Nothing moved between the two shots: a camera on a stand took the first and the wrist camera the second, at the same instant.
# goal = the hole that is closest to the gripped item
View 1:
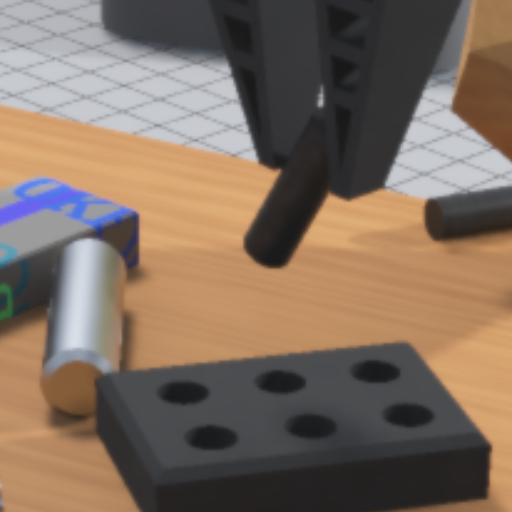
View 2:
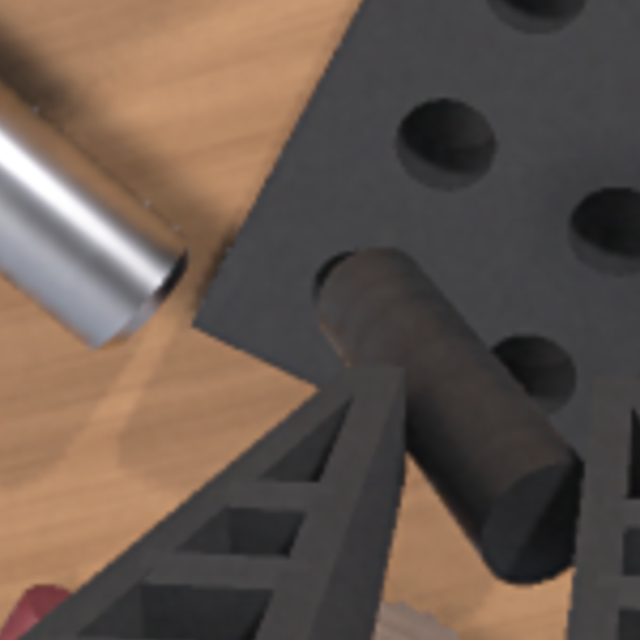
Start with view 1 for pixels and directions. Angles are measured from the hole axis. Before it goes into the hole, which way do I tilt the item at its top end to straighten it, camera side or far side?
Far side

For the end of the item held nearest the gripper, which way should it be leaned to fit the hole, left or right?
left

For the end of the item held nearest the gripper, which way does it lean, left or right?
right

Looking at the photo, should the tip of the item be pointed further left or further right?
It should be pointed further right.

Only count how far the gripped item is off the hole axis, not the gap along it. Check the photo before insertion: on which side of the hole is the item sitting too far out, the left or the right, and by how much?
The left, 3 mm

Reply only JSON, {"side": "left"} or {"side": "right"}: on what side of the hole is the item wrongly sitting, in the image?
{"side": "left"}

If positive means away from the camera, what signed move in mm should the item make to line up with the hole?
-1 mm

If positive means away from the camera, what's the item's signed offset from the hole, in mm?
+1 mm
